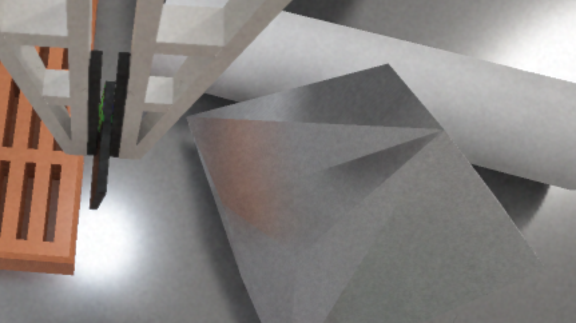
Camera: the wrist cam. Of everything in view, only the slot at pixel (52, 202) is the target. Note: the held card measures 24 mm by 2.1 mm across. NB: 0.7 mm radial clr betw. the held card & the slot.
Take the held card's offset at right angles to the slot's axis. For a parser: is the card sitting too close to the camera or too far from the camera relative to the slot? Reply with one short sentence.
It is too close to the camera.
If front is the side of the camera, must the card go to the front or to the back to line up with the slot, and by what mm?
To the back, 2.3 mm.
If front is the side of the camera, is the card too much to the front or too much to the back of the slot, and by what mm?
Too much to the front, 2.3 mm.
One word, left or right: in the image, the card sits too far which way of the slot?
right
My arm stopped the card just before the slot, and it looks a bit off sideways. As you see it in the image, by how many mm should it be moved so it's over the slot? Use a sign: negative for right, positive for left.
+12.6 mm
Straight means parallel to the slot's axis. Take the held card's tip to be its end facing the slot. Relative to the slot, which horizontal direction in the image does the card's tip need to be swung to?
Right
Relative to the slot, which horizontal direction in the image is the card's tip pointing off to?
Left
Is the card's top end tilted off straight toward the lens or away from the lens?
Toward the lens, 14 degrees.
